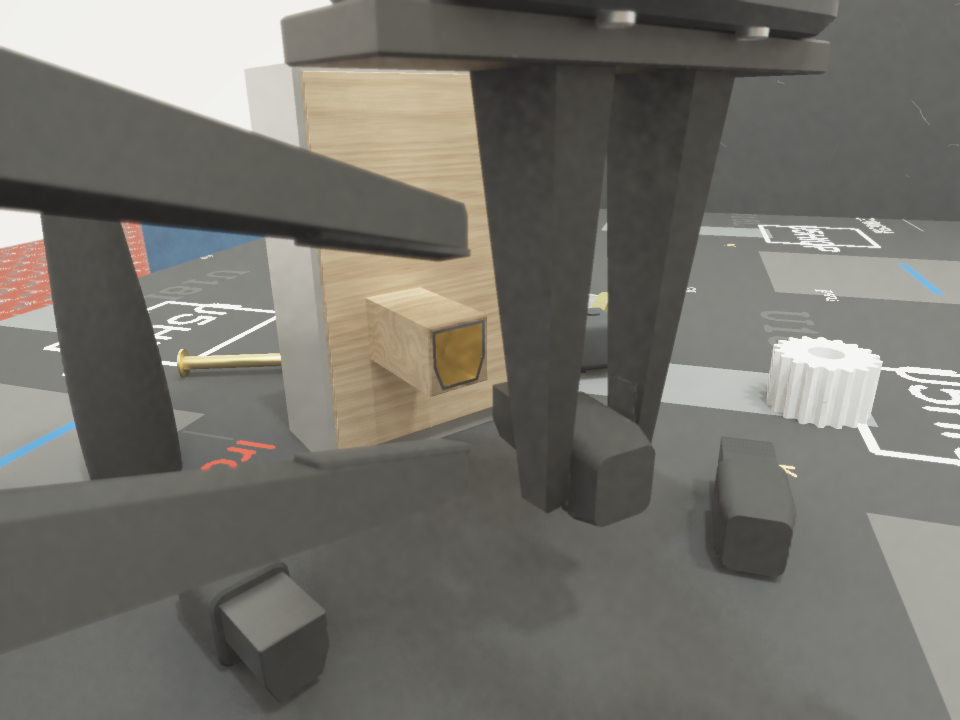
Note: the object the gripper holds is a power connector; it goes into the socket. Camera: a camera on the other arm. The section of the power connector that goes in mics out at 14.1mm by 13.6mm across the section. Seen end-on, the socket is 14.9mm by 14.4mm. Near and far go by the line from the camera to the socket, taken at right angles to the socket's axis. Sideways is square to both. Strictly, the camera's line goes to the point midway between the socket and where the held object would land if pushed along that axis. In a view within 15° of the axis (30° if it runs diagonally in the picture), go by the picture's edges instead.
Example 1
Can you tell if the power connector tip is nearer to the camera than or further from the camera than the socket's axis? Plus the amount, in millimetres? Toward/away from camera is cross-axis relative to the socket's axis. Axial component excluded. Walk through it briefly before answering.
Leading end at (516, 405), socket at (459, 355)
Gap along the axis ≈ 20.3 mm
Pushed straight in, it lands at (468, 379)
Its miss has a component of 18.7 px further from the camera
Scale that way ≈ 2.91 px/mm
Offset = 18.7 / 2.91 = 6.4 mm
Final answer: 6.4 mm further
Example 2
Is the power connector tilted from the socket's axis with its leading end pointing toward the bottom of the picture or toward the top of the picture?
up
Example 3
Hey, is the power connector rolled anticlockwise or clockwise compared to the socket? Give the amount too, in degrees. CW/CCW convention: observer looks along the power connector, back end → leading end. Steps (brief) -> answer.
Across its leading end, its midline runs from (516, 431) to (516, 378)
Matched to the socket, that would run from (516, 431) to (516, 378)
So it's rolled about 0°
Final answer: 0°
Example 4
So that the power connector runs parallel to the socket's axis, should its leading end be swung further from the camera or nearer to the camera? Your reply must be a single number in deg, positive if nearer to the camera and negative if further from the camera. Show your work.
If it were straight, the power connector would be seen about 46° from end-on
It's seen about 40° from end-on
Its back end leans 46 - 40 = 6° nearer to the camera, so its leading end points further from the camera
Final answer: 6
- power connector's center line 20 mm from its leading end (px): (564, 440)
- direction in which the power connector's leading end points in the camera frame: [-0.47, -0.31, 0.83]
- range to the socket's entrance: 16.9 cm
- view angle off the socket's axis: 39°
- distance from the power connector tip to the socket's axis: 7.7 mm
